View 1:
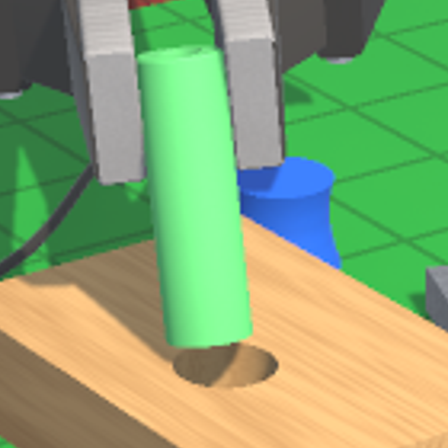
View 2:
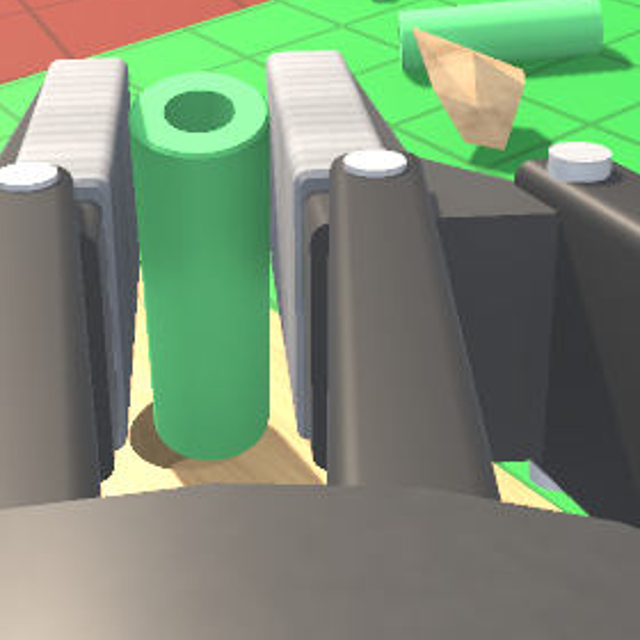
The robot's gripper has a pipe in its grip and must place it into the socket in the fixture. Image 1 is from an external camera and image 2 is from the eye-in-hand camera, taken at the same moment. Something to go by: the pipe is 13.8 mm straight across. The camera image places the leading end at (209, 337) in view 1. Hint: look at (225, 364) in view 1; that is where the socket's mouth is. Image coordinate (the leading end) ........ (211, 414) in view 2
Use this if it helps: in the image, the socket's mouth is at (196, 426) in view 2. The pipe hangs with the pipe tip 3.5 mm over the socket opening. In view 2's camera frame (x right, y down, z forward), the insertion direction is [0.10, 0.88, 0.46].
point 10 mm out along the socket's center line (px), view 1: (225, 307)
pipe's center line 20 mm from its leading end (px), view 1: (196, 213)
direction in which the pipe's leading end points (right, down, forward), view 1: [0.09, 0.97, 0.22]
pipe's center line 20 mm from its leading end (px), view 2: (206, 296)
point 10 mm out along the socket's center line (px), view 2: (185, 359)
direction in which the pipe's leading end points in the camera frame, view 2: [0.00, 0.75, 0.66]
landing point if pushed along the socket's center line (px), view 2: (215, 438)
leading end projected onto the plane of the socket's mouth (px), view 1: (209, 357)
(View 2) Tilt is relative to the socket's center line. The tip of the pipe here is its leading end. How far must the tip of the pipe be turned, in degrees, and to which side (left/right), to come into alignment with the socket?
4 degrees, right
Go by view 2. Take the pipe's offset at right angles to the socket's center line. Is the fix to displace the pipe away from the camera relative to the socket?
Yes
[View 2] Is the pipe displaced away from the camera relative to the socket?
No
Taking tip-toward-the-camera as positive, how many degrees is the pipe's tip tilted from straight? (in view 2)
-14 degrees
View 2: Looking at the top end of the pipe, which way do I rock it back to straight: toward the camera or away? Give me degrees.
Away from the camera, 14°
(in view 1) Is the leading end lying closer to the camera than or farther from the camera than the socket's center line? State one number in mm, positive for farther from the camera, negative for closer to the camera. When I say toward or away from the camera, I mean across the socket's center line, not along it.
3
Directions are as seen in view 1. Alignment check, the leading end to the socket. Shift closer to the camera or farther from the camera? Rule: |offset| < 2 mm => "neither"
closer
